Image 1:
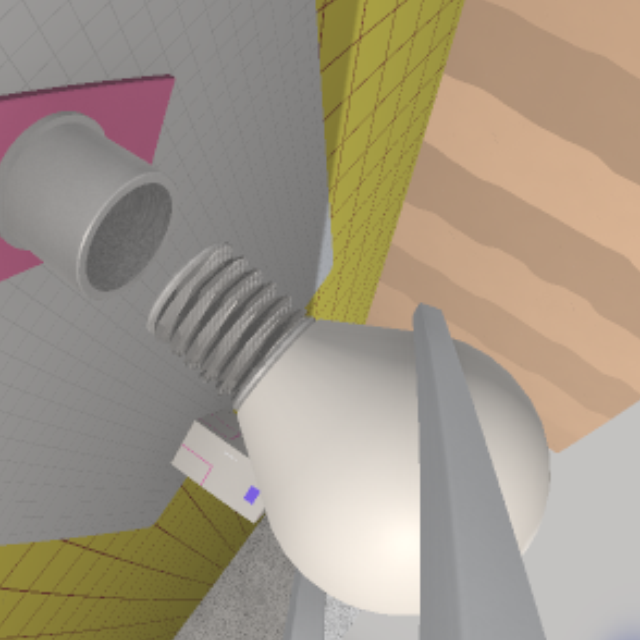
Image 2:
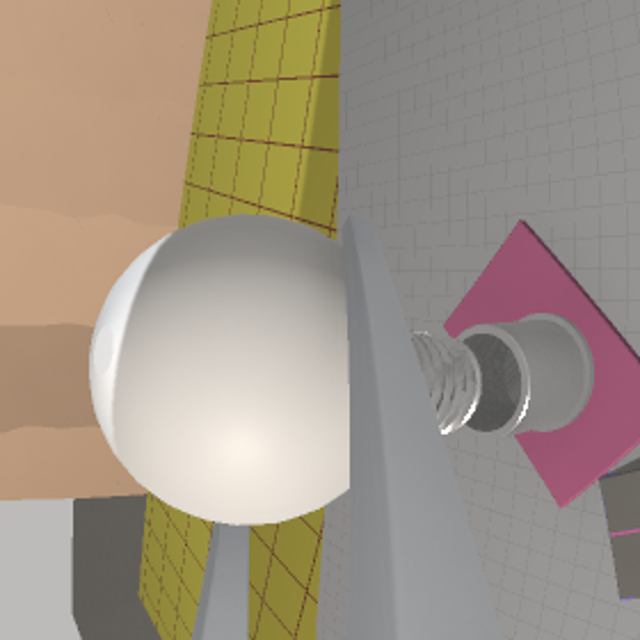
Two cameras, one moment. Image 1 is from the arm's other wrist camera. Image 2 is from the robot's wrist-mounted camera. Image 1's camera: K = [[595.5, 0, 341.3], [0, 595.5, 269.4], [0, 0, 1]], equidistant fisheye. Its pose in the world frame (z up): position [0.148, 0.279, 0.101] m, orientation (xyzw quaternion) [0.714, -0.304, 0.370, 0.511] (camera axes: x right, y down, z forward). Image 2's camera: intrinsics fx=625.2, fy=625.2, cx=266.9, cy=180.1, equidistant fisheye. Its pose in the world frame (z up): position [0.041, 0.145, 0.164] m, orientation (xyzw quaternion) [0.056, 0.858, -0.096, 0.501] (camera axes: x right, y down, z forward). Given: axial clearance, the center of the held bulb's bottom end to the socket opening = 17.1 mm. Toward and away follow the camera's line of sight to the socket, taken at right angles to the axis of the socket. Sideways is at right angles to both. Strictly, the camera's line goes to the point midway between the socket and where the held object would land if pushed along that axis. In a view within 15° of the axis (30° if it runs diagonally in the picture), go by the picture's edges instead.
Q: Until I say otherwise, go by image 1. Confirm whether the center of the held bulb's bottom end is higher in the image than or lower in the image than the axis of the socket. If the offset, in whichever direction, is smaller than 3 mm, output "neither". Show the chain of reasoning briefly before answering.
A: Leading end at [186, 285], socket at [131, 238]
Gap along the axis ≈ 17.1 mm
Pushed straight in, it lands at [129, 245]
Its miss has a component of 6.7 px toward the bottom of the picture
Scale that way ≈ 4.52 px/mm
Offset = 6.7 / 4.52 = 1.5 mm
Answer: neither
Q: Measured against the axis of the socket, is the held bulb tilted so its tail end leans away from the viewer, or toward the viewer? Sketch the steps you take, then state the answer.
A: If it were straight, the held bulb would be seen about 66° from end-on
It's seen about 74° from end-on
Its tail end leans 74 - 66 = 8° away from the viewer, so its leading end points toward the viewer
Answer: away
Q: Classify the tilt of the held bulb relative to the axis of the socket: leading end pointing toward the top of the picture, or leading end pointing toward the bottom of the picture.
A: up
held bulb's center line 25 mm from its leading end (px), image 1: [275, 364]
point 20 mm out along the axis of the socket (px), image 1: [199, 285]
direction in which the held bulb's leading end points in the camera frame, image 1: [-0.76, -0.64, 0.10]
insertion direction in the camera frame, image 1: [-0.84, -0.51, 0.21]
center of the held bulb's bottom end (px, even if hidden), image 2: [442, 385]
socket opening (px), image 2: [482, 382]
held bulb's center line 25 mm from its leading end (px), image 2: [374, 381]
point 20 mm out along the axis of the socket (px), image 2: [430, 390]
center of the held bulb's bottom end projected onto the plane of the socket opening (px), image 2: [486, 378]
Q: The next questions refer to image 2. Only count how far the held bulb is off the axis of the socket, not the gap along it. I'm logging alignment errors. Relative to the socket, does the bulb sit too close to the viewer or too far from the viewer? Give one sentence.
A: It sits too close to the viewer.
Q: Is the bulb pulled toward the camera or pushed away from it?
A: pulled
